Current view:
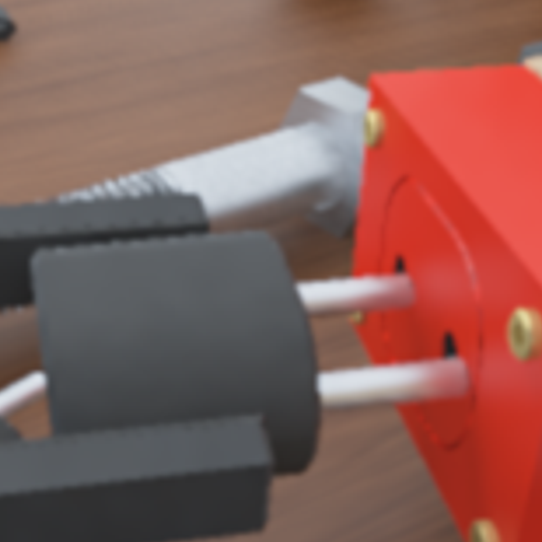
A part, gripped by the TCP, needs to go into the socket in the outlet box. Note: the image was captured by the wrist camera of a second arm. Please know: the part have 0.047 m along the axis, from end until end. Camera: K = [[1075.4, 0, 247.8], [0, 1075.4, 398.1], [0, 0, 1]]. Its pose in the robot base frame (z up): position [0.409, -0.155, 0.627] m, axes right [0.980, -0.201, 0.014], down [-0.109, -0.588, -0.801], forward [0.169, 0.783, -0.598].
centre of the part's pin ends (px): (436, 331)
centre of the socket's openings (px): (423, 311)
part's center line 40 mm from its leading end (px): (108, 368)
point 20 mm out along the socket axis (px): (268, 326)
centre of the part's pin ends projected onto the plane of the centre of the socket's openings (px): (438, 331)
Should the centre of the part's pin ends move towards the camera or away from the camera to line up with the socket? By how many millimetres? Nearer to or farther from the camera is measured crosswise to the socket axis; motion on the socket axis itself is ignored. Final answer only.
away, 4.5 mm
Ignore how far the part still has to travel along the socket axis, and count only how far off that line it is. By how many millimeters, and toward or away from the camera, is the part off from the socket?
4.5 mm toward the camera.
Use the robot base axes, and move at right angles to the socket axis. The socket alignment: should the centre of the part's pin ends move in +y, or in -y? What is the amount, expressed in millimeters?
+y, 5.2 mm
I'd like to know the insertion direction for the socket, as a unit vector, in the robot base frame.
[1.00, 0.00, 0.00]
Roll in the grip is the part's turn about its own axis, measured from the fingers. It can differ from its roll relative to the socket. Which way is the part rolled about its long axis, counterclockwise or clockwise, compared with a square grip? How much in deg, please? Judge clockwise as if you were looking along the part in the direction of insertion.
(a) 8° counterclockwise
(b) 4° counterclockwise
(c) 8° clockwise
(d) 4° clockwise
a
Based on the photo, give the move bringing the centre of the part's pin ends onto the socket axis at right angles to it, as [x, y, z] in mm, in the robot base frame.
[0.0, 5.2, -0.3]
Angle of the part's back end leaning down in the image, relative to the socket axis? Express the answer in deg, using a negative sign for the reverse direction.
1
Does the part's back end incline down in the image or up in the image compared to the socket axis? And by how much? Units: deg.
down, 1°
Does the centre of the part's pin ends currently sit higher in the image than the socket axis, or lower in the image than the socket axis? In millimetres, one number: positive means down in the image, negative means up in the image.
2.7
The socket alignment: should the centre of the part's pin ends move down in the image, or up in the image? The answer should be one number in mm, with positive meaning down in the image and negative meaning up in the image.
-2.7
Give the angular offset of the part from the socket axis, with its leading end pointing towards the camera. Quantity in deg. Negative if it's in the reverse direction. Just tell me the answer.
0
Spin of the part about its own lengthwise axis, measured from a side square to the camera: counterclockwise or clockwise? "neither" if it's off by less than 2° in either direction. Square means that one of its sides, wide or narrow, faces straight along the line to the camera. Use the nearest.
clockwise
